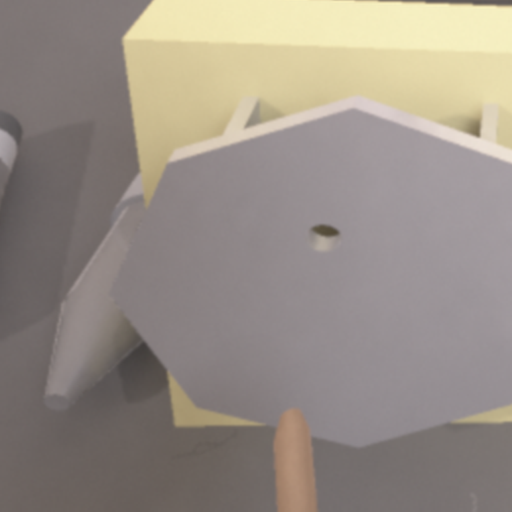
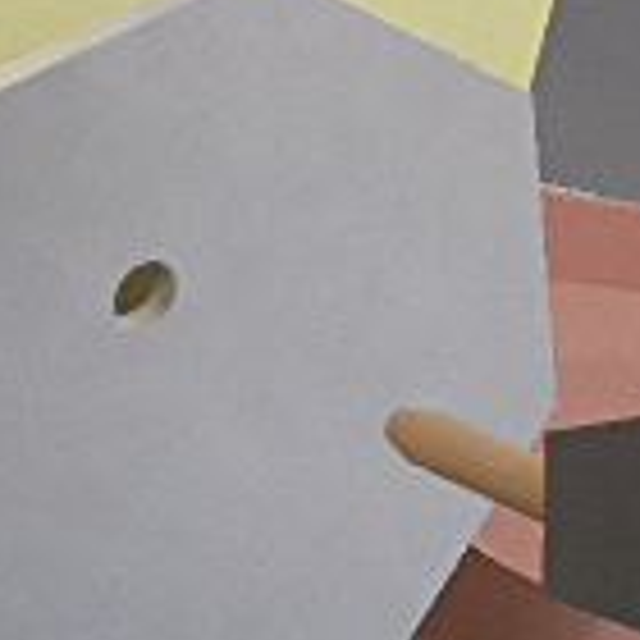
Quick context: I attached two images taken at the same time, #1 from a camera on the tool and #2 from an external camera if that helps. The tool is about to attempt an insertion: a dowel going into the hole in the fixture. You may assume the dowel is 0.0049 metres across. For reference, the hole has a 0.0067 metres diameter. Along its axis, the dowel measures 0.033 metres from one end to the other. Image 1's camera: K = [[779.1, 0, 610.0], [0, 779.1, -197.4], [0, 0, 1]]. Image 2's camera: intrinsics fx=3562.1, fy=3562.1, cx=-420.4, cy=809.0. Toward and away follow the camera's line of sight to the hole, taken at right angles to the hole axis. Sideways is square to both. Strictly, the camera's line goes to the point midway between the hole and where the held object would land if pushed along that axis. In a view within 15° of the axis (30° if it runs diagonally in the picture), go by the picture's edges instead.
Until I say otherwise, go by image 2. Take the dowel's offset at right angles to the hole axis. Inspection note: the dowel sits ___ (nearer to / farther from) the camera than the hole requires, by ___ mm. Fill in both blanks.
Farther from, 1.9 mm

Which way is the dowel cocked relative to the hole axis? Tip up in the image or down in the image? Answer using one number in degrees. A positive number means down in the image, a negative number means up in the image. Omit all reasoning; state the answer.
11

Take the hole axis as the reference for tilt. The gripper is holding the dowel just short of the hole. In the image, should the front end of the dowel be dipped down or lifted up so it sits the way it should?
up

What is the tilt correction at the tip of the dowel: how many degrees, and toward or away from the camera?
18° away from the camera

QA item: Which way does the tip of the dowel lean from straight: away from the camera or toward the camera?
The tip leans 18° toward the camera.
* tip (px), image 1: (290, 415)
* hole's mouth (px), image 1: (323, 238)
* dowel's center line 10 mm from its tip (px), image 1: (296, 489)
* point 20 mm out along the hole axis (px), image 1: (290, 344)
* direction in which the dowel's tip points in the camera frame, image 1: [-0.42, -0.35, 0.84]
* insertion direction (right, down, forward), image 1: [-0.07, -0.35, 0.93]
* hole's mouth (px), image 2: (145, 295)
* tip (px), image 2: (394, 423)
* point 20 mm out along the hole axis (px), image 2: (268, 390)
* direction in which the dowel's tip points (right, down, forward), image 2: [-0.70, -0.44, 0.56]
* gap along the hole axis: 32.3 mm
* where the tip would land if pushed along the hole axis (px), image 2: (186, 267)
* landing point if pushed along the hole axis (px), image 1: (344, 228)

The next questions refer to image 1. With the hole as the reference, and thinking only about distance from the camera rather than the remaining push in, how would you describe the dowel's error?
Closer to the camera than the target

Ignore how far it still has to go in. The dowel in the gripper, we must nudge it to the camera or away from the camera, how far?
Away from the camera, 3.3 mm.
